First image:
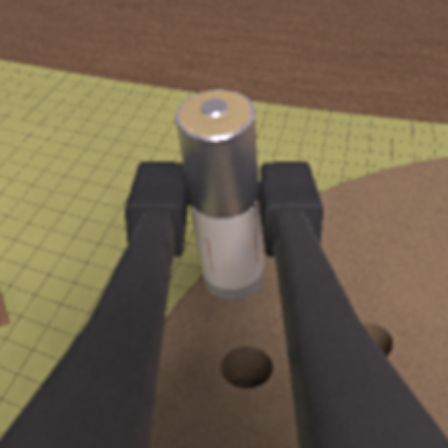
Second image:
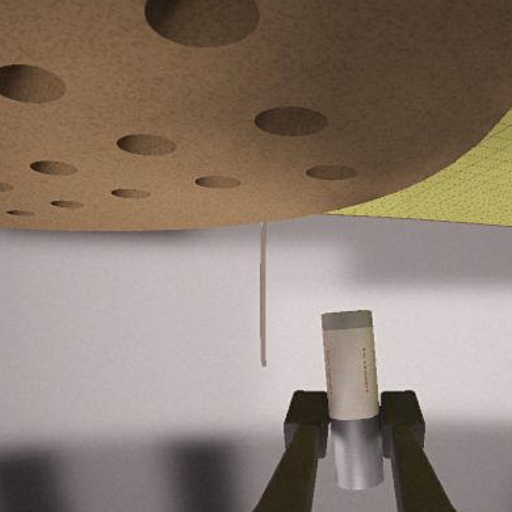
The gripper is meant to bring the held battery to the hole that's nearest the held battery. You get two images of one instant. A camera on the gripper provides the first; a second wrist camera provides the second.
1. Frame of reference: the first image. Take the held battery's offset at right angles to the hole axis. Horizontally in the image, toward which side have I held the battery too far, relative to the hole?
The left.
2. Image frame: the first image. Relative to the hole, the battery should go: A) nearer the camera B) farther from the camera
A
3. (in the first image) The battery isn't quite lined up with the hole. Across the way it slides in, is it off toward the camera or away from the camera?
away
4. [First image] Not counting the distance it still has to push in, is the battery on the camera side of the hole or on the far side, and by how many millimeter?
On the far side, 3 mm.
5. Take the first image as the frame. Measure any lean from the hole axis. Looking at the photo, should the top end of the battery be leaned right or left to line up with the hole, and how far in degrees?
Right, 4.3°
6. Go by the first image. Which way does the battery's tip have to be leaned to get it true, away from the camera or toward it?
Toward
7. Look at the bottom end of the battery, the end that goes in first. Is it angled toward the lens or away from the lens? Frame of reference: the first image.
away
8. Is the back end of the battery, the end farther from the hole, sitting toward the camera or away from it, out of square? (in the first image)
Toward the camera
